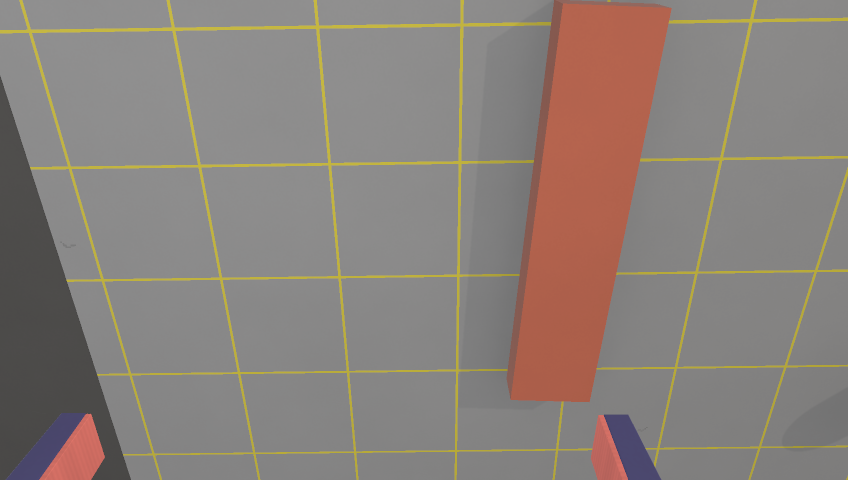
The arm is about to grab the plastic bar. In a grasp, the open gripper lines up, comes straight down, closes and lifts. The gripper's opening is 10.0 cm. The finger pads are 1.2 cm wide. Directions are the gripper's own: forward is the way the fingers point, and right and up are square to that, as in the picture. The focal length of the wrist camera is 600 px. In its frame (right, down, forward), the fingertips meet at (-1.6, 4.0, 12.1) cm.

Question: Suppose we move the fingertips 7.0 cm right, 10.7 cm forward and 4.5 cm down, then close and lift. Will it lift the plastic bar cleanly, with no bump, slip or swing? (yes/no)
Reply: yes
